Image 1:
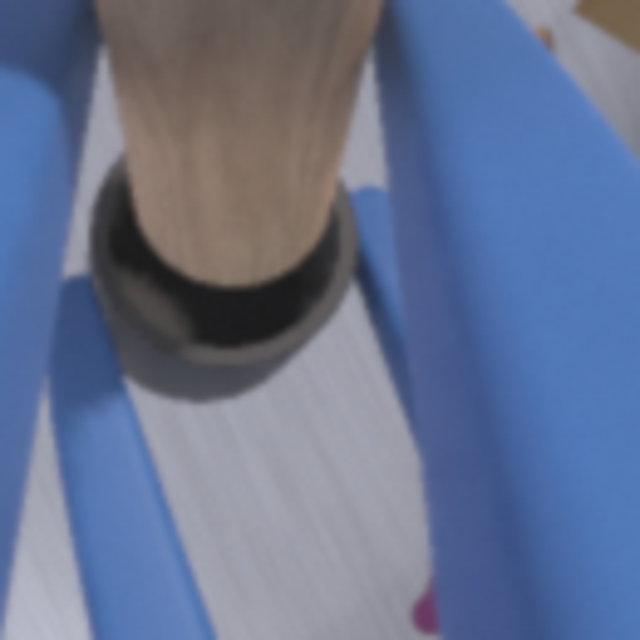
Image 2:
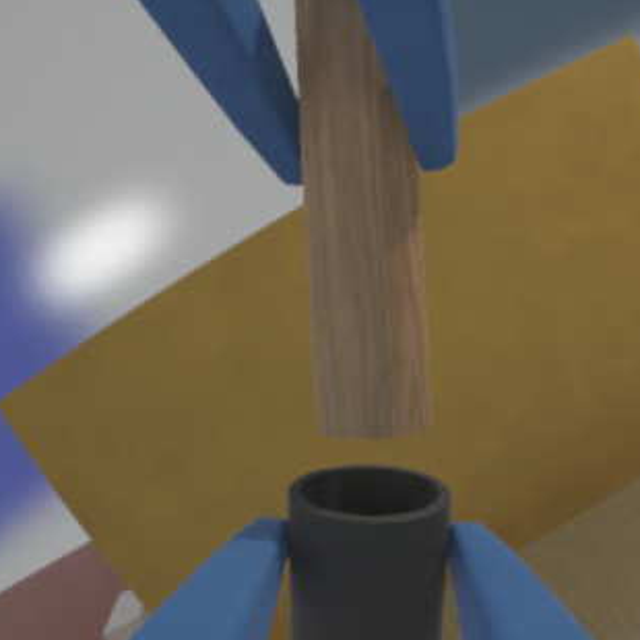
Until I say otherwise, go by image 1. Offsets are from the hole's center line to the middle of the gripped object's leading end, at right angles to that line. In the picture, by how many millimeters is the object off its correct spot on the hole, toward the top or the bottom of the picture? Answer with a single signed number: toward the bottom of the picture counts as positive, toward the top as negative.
-2.9 mm
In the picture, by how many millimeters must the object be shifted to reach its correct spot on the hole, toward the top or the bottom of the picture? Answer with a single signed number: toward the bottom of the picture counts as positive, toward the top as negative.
+2.9 mm
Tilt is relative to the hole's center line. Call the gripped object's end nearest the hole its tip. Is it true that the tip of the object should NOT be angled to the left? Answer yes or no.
no
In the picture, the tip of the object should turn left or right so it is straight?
left
